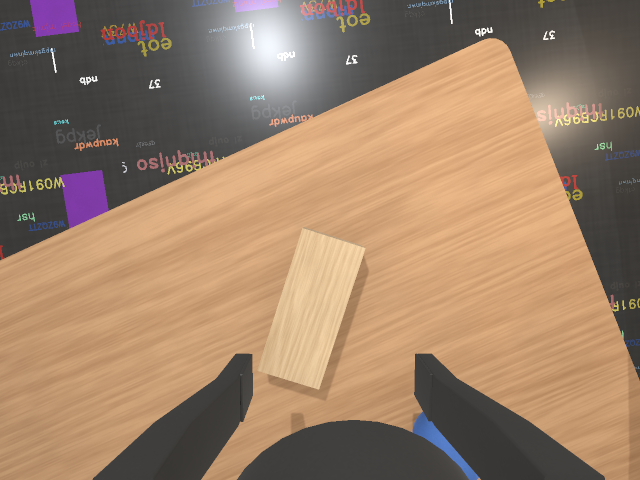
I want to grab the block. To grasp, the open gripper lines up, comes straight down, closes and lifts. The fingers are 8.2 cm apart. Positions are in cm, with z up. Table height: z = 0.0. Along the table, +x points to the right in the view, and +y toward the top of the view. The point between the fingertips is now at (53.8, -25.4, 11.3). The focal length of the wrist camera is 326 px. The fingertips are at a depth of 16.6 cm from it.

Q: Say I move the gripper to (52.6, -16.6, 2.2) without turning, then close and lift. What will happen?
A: The fingers miss it, and close on air.

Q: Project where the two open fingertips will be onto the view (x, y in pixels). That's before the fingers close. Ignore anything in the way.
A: (258, 207) and (365, 207)

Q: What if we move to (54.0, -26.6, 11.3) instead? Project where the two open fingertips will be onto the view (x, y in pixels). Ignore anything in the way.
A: (257, 398) and (417, 398)

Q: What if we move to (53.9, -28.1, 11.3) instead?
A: (254, 425) and (414, 425)

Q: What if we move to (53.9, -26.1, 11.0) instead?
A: (256, 385) and (414, 384)

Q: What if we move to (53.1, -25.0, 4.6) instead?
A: (261, 324) and (376, 324)
